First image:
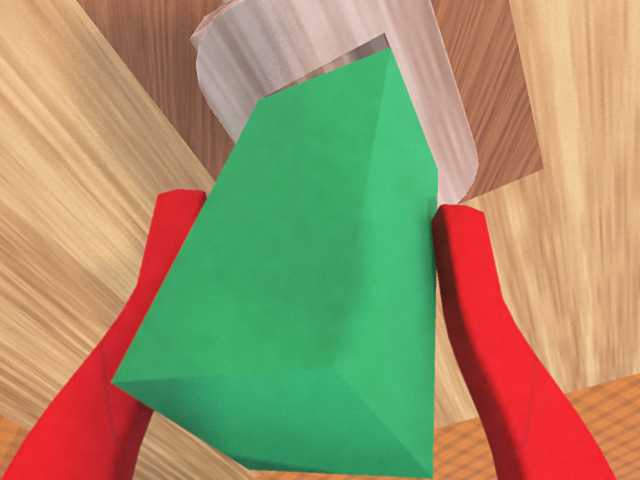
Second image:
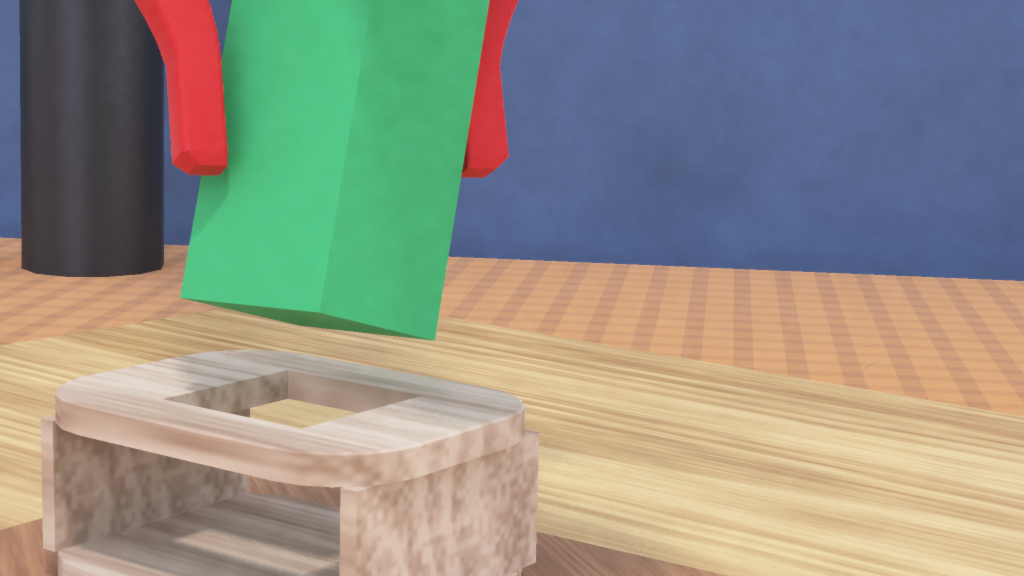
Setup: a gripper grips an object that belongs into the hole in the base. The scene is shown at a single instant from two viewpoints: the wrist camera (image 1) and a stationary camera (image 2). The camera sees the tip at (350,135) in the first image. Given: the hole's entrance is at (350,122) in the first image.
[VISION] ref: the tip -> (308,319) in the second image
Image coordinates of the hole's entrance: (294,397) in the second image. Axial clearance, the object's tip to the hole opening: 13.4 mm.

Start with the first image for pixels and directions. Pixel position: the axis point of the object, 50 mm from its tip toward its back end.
(302,337)

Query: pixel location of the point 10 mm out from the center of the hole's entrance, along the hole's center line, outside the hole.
(354,140)

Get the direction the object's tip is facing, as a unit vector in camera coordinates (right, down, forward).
[0.18, -0.73, 0.66]

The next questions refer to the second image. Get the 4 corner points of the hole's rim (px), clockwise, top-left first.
(161,399), (287,370), (423,395), (301,428)

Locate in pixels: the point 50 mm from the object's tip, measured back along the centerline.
(359,21)

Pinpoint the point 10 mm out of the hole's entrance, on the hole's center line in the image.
(294,337)

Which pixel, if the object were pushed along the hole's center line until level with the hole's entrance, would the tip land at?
(308,400)

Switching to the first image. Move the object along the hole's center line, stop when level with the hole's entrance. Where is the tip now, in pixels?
(344,111)

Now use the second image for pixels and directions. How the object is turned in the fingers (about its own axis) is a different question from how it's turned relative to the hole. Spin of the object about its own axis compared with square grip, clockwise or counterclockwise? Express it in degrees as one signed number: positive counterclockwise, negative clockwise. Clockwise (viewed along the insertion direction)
+32

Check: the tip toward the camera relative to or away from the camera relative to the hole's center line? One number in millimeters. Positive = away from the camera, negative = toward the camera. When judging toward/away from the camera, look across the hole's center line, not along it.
-2

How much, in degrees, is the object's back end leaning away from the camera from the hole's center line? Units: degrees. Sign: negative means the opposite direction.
+14

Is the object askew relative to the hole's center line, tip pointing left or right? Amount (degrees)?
left, 9°
